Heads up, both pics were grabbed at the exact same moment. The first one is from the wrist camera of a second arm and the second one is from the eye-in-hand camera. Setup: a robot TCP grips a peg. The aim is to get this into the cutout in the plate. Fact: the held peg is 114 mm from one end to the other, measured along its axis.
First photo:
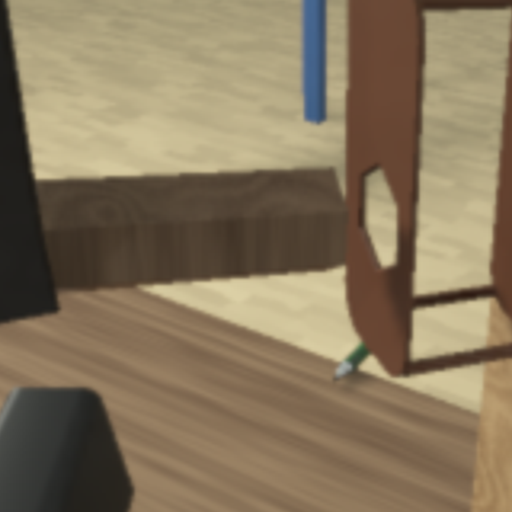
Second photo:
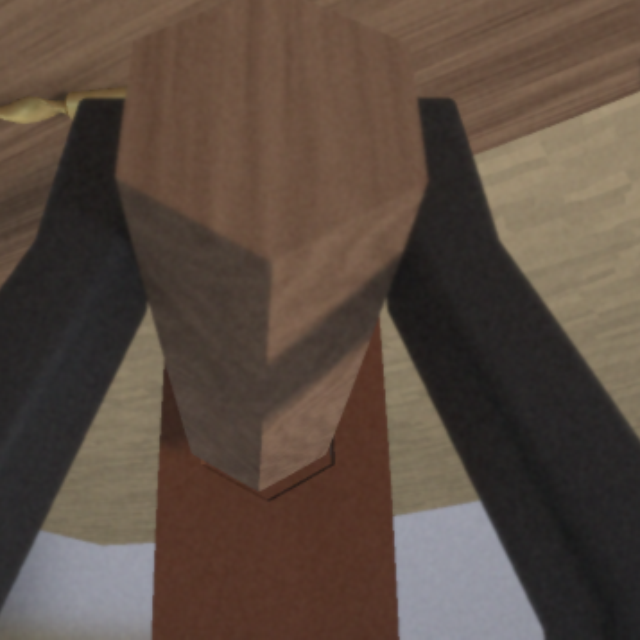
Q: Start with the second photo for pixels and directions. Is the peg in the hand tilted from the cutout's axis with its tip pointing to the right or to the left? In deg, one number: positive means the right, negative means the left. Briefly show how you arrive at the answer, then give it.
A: Tip at (259, 418)
50 mm back along its center line: (262, 340)
If it were straight, that would be at (256, 328)
The difference has a component of 5.8 px to the right
At about 6.11 px/mm, that's 5.8 / 6.11 = 0.9 mm
Its tail end leans asin(0.9 / 50) = 1° that way, so its tip points to the left
Answer: -1

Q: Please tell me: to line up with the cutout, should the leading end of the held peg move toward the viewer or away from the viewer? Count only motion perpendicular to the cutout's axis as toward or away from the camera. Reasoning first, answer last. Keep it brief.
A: The second photo: tip at (259, 418), cutout at (267, 429)
The first photo: tip at (331, 220), cutout at (377, 218)
Let g be the gap along the axis, d the offset away from the second photo's camera, and s the offset to the right in the second photo
s ≈ -2.0 mm
In the second photo it looks 2.5 mm out along the axis: 0.29 g + 0.96 d + 0.02 s = 2.5
In the first photo it looks 13.7 mm out along the axis: 0.94 g + 0.14 d + 0.32 s = 13.7
Solving: g = 15.6 mm, d = -2.1 mm
Answer: away

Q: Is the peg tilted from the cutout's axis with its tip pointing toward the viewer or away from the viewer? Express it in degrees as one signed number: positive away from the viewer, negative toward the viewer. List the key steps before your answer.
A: Tip at (259, 418)
50 mm back along its center line: (262, 340)
If it were straight, that would be at (256, 328)
The difference has a component of 12.1 px toward the viewer
At about 5.53 px/mm, that's 12.1 / 5.53 = 2.2 mm
Its tail end leans asin(2.2 / 50) = 3° that way, so its tip points away from the viewer
Answer: 3

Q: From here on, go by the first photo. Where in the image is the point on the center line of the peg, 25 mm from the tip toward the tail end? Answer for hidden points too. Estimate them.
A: (249, 225)

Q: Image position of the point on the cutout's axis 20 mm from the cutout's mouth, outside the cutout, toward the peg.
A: (315, 226)

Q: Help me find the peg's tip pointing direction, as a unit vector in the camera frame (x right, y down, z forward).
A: [0.91, -0.12, 0.40]

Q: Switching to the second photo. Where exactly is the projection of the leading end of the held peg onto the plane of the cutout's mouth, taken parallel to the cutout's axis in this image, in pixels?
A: (259, 437)

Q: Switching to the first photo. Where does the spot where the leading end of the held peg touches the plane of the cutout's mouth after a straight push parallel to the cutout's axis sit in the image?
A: (379, 214)
